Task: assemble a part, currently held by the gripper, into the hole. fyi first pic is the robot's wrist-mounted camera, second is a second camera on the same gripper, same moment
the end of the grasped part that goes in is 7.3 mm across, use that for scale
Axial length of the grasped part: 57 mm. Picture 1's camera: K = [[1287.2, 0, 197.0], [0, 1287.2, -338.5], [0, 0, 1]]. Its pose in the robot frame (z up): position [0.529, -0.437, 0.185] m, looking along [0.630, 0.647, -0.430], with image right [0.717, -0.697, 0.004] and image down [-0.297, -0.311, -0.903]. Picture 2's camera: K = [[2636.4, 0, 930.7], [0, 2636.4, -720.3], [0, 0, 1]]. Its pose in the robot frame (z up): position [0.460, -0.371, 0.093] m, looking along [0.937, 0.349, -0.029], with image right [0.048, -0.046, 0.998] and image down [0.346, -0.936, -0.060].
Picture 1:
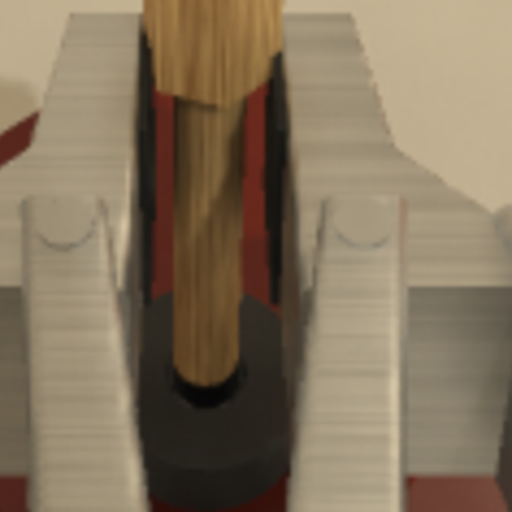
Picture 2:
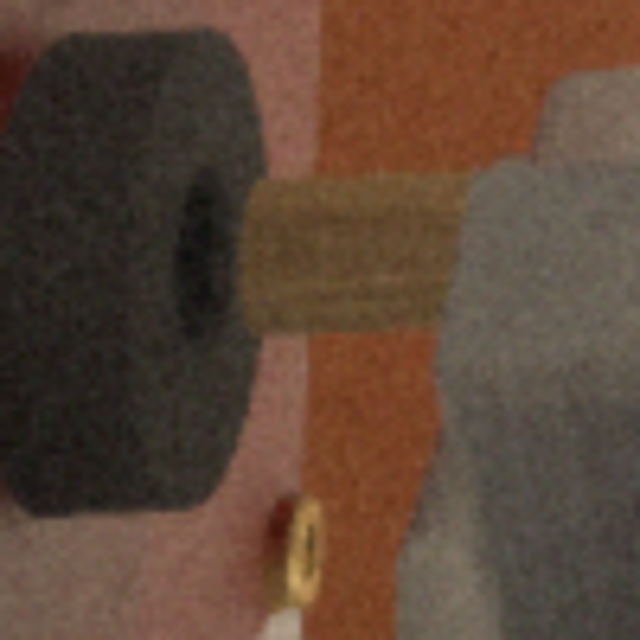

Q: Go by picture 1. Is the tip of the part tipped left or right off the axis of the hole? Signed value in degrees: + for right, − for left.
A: 0

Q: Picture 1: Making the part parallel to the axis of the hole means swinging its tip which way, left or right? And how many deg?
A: 0°

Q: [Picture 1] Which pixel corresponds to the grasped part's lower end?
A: (205, 354)

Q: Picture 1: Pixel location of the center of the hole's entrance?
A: (205, 371)

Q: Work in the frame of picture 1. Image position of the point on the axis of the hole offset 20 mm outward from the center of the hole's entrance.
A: (207, 245)

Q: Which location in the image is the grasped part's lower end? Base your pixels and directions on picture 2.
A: (260, 257)

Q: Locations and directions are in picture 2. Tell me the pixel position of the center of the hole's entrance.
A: (205, 261)

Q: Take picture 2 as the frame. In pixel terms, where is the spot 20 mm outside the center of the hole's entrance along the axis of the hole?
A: (608, 241)

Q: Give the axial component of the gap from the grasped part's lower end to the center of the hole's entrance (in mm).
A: 2.8 mm

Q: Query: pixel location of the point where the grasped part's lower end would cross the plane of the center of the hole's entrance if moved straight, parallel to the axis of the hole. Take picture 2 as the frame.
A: (205, 260)

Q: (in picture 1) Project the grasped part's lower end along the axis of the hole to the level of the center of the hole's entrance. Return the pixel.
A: (205, 371)

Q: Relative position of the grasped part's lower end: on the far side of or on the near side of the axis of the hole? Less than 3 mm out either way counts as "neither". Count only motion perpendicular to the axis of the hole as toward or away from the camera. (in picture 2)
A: neither

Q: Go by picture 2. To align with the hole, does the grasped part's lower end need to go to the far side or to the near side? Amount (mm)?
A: Far side, 0.1 mm
